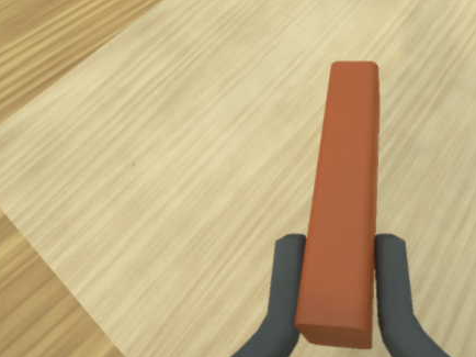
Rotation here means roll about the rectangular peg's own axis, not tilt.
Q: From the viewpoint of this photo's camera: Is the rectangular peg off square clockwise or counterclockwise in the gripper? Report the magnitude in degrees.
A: Counterclockwise, 5°

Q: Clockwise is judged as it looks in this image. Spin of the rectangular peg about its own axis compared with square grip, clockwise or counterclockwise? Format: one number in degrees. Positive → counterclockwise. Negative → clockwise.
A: +5

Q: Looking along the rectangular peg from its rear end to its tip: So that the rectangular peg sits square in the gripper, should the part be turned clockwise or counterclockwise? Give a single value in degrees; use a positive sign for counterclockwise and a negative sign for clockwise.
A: -5

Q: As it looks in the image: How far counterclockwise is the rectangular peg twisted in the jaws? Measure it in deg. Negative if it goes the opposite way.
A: +5
